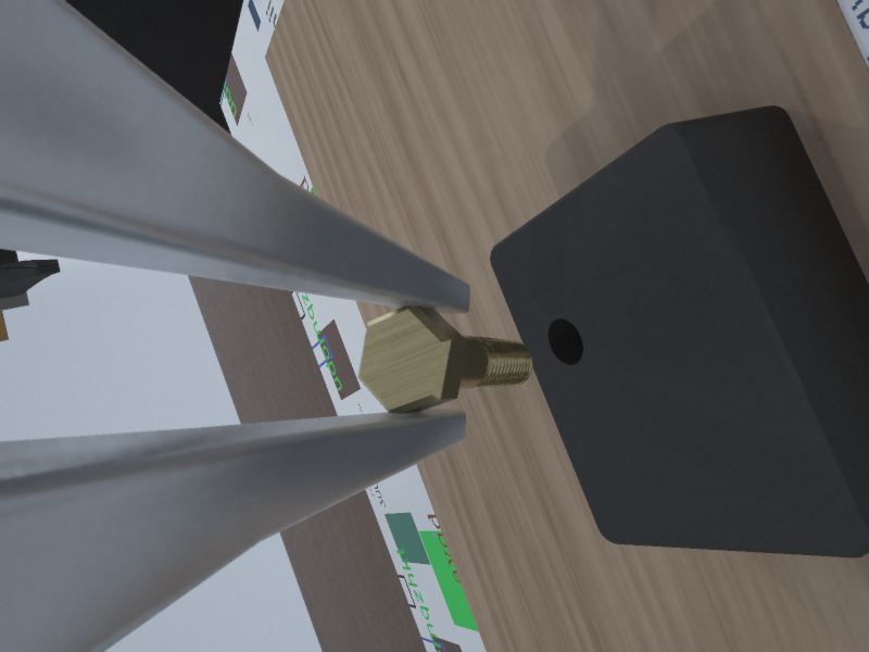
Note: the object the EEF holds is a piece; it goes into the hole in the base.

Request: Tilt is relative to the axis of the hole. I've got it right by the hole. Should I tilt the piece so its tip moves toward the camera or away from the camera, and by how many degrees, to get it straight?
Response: Tip toward the camera, 33.6°
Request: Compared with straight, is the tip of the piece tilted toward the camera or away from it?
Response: The tip is tilted 33.6° away from the camera.
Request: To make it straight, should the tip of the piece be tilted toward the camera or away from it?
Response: The tip should be tilted 33.6° toward the camera.
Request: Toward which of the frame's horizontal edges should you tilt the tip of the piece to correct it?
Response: Toward the top edge
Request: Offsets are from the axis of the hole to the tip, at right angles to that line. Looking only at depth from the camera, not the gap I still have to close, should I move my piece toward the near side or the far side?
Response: Toward the near side.
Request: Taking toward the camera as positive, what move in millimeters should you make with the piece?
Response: 1.7 mm
